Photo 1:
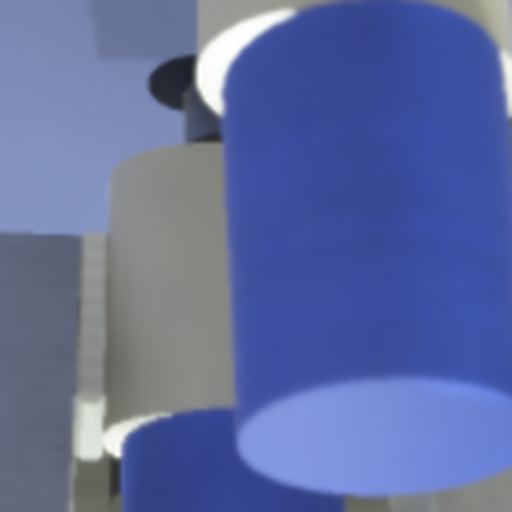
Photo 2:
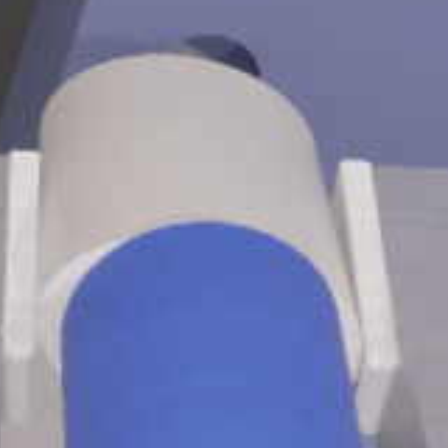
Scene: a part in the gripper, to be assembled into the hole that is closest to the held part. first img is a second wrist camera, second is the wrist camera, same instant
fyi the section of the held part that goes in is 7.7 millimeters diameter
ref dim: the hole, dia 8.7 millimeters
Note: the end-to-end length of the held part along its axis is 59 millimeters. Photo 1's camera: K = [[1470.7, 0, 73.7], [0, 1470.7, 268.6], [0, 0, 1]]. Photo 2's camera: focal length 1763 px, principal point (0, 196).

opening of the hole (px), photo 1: (195, 84)
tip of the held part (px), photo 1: (226, 89)
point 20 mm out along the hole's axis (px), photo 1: (196, 277)
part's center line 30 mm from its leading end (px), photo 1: (231, 397)
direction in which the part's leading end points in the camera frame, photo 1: [0.03, -0.89, 0.45]
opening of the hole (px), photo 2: (206, 81)
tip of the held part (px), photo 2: (171, 81)
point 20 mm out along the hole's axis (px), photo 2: (225, 227)
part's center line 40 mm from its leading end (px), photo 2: (206, 394)
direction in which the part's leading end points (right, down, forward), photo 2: [0.03, -0.53, 0.85]
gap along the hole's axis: 0.3 mm
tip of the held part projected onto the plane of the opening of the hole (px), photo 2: (171, 79)
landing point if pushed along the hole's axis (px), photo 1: (226, 86)
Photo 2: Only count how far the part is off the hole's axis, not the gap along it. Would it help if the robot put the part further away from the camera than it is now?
Yes
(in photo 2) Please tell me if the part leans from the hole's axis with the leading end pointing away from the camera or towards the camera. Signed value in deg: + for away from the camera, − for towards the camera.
3
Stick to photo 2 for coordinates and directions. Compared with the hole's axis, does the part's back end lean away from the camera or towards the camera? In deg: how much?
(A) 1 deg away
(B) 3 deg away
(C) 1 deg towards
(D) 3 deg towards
D
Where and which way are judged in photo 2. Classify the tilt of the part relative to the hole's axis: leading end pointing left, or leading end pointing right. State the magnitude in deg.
0 deg
